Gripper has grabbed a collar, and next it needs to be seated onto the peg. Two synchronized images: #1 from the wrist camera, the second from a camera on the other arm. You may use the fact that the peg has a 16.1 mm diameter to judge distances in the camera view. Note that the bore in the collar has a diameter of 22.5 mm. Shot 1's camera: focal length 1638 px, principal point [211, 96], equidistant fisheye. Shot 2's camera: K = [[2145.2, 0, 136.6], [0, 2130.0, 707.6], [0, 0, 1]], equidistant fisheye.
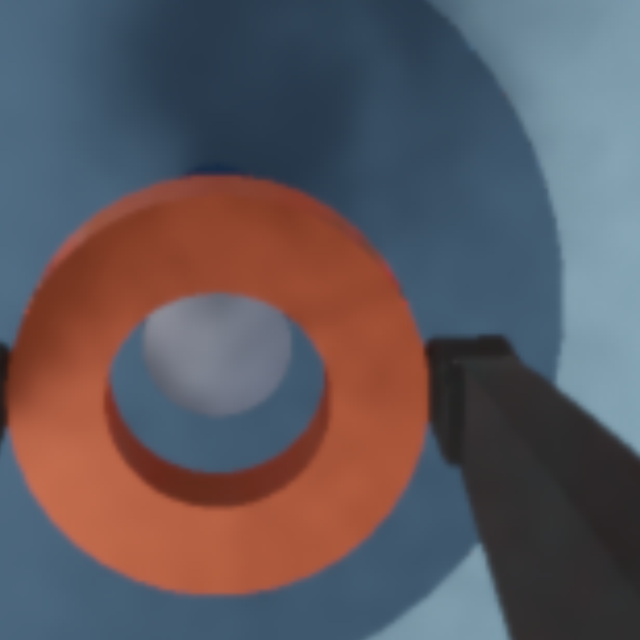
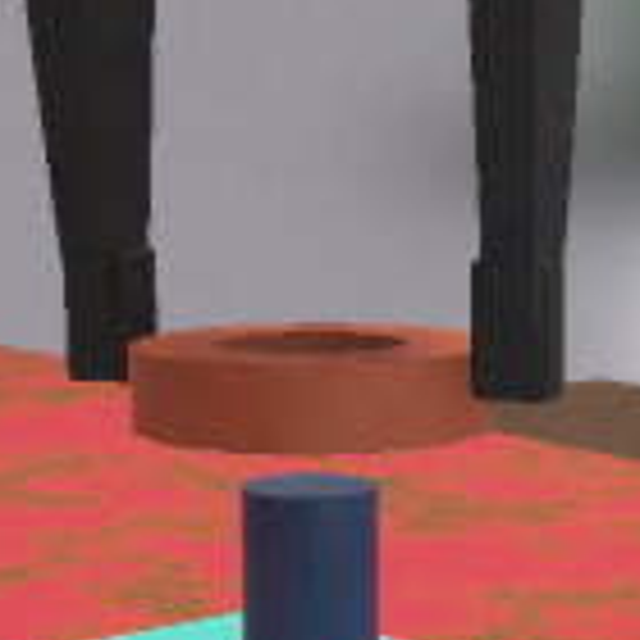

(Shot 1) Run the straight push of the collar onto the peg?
Yes. It's lined up and straight, so guide it straight on.
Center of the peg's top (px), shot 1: [217, 345]
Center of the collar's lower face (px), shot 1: [217, 372]
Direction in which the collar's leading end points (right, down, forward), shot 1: [0.00, -0.15, 0.99]
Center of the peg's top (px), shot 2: [309, 484]
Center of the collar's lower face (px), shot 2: [311, 425]
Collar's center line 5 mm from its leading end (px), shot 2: [311, 383]
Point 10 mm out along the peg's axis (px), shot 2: [308, 400]
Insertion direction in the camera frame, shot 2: [0.03, 0.96, 0.29]
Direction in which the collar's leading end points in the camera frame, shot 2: [0.03, 0.96, 0.28]
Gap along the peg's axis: 7 mm
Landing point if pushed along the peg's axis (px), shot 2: [312, 483]
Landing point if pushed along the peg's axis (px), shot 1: [217, 352]
